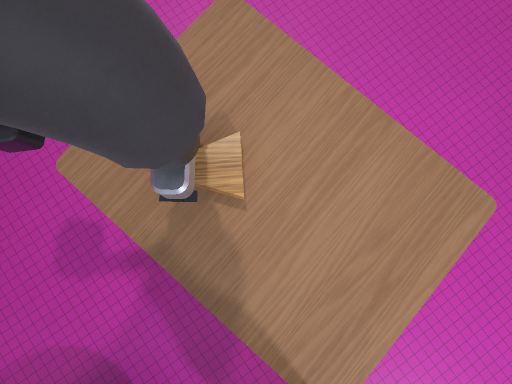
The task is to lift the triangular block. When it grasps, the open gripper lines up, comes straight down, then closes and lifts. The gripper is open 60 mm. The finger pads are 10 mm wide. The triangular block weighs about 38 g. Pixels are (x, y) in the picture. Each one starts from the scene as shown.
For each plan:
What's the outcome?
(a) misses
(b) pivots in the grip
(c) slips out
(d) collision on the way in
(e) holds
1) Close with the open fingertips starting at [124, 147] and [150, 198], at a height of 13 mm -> a
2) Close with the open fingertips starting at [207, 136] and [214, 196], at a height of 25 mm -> a
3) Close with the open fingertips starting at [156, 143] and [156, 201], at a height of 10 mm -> e
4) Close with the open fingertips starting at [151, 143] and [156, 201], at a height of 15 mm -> e
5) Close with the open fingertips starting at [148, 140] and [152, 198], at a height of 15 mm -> e
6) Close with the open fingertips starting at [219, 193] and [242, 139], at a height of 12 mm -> d
